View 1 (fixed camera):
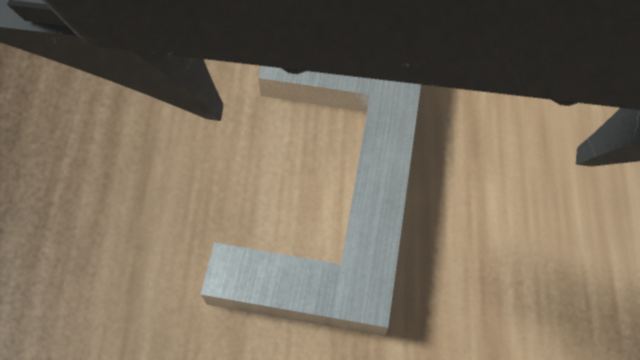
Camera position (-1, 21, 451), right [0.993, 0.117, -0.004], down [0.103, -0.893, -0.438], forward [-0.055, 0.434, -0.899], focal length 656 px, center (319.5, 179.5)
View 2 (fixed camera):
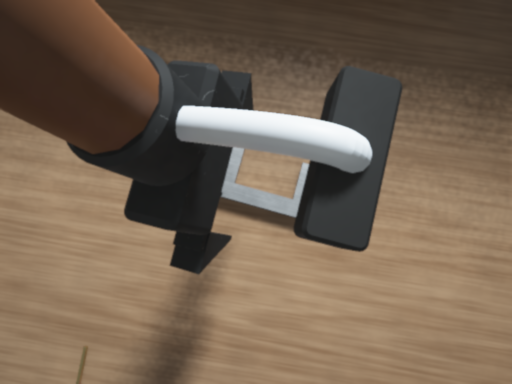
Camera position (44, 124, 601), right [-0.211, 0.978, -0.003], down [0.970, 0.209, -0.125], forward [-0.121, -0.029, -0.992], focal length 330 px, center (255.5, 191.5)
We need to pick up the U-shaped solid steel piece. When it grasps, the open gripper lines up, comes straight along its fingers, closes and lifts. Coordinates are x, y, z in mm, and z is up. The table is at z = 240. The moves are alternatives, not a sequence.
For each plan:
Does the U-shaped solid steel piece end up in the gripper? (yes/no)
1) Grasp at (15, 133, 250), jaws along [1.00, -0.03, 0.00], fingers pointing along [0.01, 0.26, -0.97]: yes
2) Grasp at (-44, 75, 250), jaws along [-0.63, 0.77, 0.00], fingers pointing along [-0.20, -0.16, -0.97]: no
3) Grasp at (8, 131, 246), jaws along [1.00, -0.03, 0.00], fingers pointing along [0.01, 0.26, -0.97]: yes
